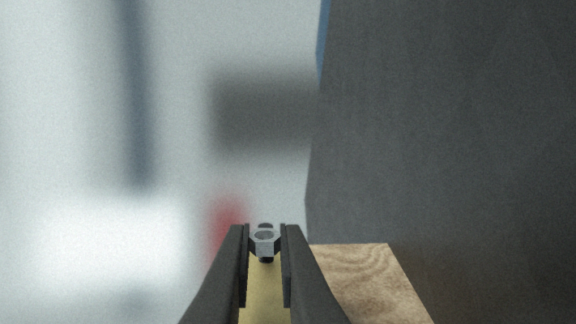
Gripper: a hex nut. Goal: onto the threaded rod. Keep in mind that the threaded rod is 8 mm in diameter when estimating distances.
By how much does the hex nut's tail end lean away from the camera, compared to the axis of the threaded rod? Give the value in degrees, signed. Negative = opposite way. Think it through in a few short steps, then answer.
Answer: If it were straight, the hex nut would be seen about 62° from end-on
It's seen about 61° from end-on
Its tail end leans 62 - 61 = 1° nearer to the camera, so its leading end points further from the camera
So: -1

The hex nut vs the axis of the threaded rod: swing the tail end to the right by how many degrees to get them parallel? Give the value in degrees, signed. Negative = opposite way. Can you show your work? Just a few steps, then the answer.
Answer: Leading end at (264, 249)
10 mm back along its center line: (264, 227)
If it were straight, that would be at (264, 227)
The difference has a component of 0.1 px to the right
At about 2.4 px/mm, that's 0.1 / 2.4 = 0.0 mm
Its tail end leans asin(0.0 / 10) = 0° that way
So: 0

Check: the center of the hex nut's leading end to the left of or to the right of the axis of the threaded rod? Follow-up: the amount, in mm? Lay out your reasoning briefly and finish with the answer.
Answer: Leading end at (264, 249), threaded rod at (265, 225)
Gap along the axis ≈ 3.1 mm
Pushed straight on, it lands at (265, 256)
Its miss has a component of 1.0 px to the left
Scale that way ≈ 2.19 px/mm
Offset = 1.0 / 2.19 = 0.5 mm
So: left, 0.5 mm

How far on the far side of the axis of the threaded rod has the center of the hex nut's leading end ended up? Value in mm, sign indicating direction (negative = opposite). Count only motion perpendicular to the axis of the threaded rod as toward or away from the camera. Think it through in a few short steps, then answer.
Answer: Leading end at (264, 249), threaded rod at (265, 225)
Gap along the axis ≈ 3.1 mm
Pushed straight on, it lands at (265, 256)
Its miss has a component of 30.2 px nearer to the camera
Scale that way ≈ 1.0 px/mm
Offset = 30.2 / 1.0 = 30.2 mm
So: -30.2
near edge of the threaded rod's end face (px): (265, 229)
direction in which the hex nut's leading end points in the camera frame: [0.02, 0.96, 0.27]
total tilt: 1 degree
